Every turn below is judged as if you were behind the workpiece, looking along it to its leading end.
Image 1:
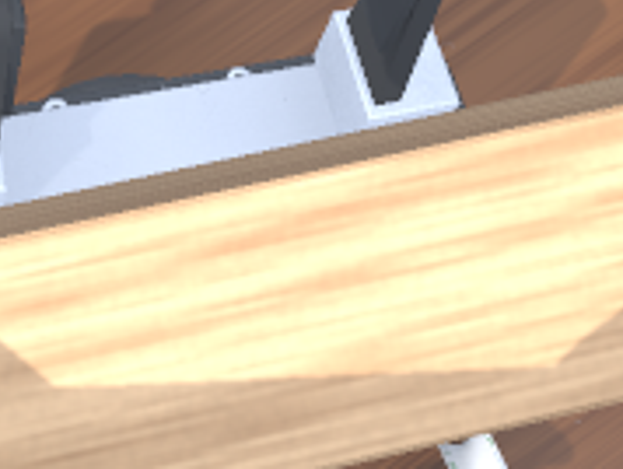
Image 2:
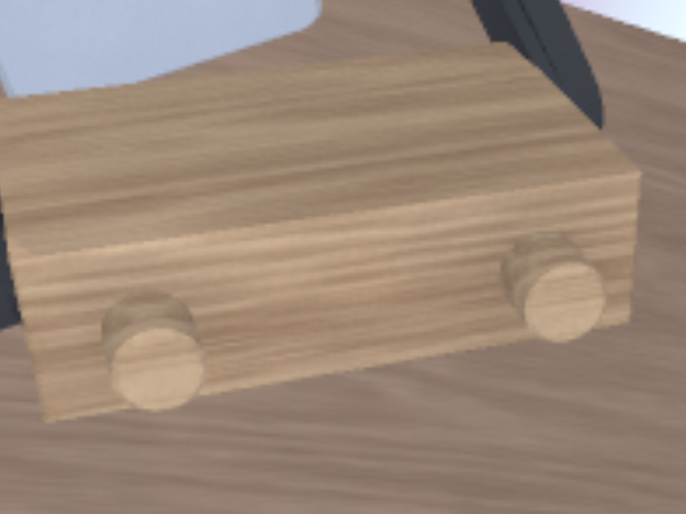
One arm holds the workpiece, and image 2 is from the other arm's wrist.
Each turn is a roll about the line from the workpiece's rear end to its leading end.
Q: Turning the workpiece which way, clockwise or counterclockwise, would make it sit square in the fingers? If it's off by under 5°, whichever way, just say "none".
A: clockwise
